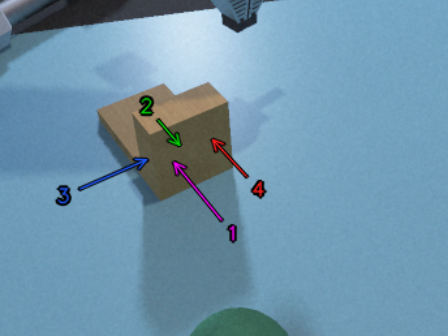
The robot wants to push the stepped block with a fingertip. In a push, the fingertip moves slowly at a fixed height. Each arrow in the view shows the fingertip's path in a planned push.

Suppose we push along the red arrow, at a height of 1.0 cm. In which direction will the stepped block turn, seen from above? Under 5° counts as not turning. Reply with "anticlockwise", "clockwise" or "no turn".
anticlockwise
